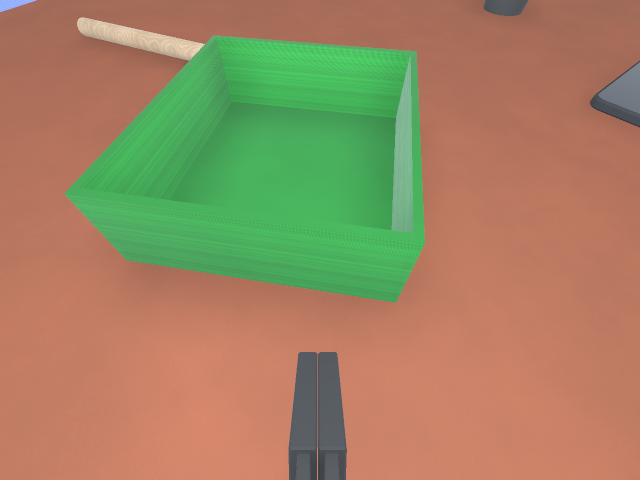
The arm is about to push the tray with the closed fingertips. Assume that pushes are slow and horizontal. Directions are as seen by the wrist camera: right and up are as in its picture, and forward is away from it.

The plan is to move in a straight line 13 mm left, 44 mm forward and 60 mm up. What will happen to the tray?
It slides along with almost no turn.
